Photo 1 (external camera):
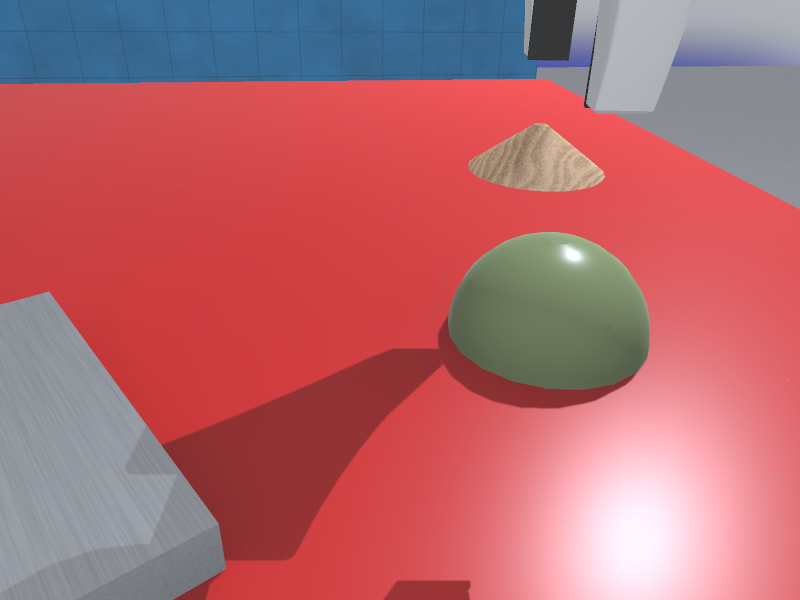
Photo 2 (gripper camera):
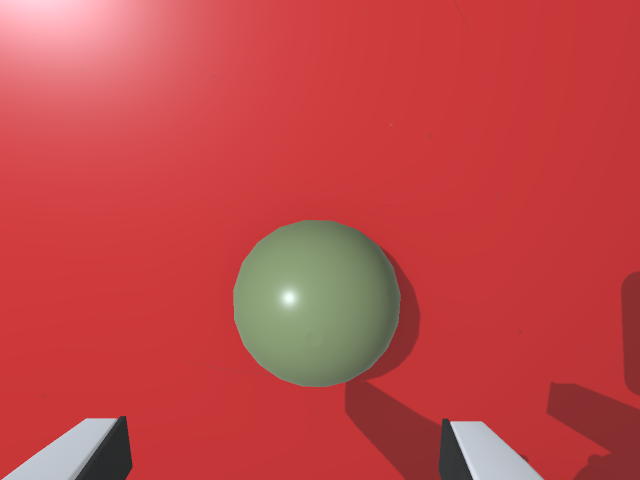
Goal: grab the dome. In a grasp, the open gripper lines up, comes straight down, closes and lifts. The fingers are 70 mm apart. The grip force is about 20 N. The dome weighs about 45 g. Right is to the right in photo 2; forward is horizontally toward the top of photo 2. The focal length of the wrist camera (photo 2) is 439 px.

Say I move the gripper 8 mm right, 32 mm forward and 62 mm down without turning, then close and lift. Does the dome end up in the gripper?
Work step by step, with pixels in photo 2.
Open fingertips: [221, 236] and [424, 236]
Their height above the table: 19 mm
Way in: clear.
The fingers overlap it by 4 mm from their tips.
They only catch its edge, so the first finger pushes it aside.
Answer: No.

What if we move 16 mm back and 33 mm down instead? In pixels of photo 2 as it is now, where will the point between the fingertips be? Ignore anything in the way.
[295, 412]

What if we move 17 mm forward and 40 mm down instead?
[295, 301]
